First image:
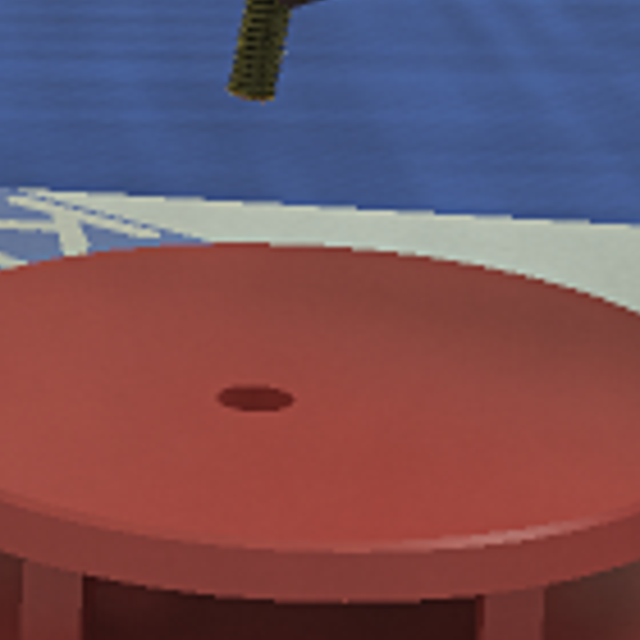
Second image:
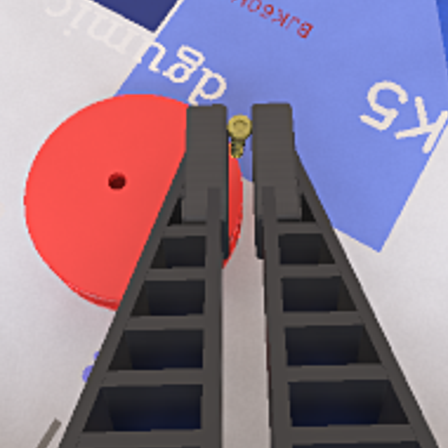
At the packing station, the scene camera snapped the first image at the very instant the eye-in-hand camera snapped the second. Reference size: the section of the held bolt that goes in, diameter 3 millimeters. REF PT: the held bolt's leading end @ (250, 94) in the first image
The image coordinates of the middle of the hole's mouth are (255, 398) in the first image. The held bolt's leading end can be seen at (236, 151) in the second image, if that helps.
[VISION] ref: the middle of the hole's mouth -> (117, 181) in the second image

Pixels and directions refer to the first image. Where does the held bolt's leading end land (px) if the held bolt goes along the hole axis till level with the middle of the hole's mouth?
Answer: (240, 244)

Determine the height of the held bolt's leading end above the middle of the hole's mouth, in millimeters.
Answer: 9 mm

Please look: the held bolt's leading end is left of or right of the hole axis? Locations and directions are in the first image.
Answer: Left

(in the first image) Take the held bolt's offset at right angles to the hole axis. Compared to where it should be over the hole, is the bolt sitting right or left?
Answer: left

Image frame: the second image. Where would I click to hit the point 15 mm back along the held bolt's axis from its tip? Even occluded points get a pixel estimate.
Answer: (239, 132)

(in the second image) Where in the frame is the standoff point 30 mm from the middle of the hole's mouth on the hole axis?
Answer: (93, 126)

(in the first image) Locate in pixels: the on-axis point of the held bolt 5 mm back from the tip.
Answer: (266, 12)

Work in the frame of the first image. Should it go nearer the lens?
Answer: Yes

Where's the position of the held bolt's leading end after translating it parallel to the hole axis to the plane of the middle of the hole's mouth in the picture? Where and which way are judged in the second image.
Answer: (236, 167)
